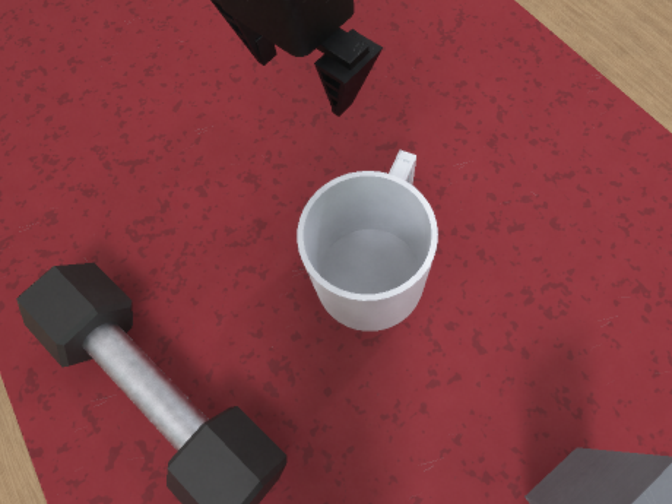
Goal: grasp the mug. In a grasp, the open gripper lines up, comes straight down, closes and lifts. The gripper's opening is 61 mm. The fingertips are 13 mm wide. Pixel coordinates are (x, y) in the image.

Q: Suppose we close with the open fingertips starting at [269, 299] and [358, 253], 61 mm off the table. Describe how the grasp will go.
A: It's held firmly, and lifts cleanly.
